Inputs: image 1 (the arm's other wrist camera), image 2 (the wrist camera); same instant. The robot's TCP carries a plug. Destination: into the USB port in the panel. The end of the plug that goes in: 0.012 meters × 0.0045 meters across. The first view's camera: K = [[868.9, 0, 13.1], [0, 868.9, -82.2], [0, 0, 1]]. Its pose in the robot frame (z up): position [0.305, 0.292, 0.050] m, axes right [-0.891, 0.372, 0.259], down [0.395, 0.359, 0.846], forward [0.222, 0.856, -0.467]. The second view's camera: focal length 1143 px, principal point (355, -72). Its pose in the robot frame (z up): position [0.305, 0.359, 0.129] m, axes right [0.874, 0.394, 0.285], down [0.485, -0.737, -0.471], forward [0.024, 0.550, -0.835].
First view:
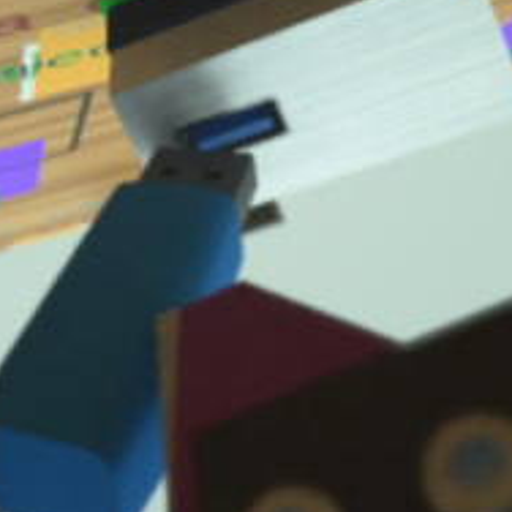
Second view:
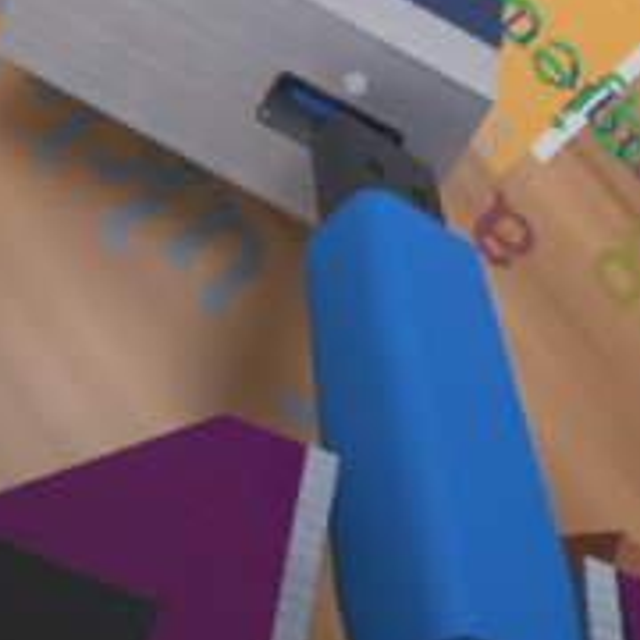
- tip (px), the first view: (206, 165)
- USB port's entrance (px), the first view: (232, 132)
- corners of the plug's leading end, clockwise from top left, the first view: (156, 145), (254, 152), (259, 186), (162, 178)
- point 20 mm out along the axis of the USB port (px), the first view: (256, 231)
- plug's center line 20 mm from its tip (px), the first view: (154, 268)
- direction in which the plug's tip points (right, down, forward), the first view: [0.45, -0.28, 0.85]
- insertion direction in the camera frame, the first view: [0.12, -0.27, 0.96]
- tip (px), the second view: (371, 153)
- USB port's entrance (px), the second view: (329, 127)
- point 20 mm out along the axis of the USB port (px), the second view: (293, 237)
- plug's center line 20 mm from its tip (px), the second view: (404, 326)
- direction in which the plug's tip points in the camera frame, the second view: [-0.12, -0.50, 0.86]
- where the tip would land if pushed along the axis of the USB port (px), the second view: (375, 138)
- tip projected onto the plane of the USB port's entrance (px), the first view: (204, 152)

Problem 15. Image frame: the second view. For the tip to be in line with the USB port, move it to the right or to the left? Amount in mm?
4 mm left

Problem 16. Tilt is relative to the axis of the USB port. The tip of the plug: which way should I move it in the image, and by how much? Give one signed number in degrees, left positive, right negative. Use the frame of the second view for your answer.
-16.7°

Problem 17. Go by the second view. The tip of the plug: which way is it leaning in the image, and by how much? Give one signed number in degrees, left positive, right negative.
16.7°

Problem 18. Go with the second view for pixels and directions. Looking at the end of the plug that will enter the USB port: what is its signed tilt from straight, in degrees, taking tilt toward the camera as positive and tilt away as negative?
11.3°

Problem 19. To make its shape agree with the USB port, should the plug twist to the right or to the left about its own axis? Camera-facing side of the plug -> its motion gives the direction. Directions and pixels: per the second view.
left

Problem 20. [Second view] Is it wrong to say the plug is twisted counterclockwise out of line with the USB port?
Yes

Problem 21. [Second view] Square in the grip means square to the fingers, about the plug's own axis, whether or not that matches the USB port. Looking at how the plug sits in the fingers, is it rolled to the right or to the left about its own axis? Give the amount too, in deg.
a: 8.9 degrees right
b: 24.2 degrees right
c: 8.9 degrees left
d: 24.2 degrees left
b

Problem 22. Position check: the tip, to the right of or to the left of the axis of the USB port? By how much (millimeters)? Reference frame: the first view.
4 mm left
